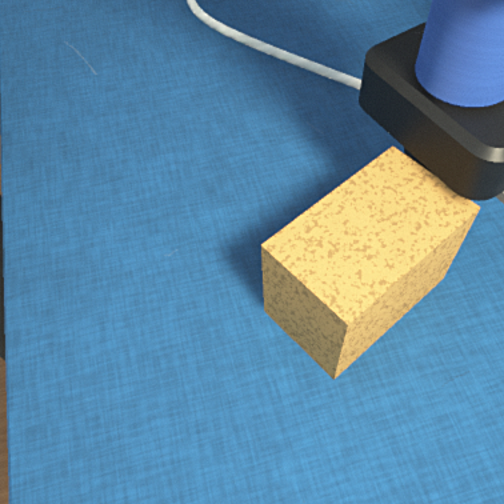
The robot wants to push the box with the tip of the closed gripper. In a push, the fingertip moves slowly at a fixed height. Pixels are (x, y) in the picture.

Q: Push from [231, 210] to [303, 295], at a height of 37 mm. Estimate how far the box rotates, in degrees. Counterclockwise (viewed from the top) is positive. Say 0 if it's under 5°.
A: 33
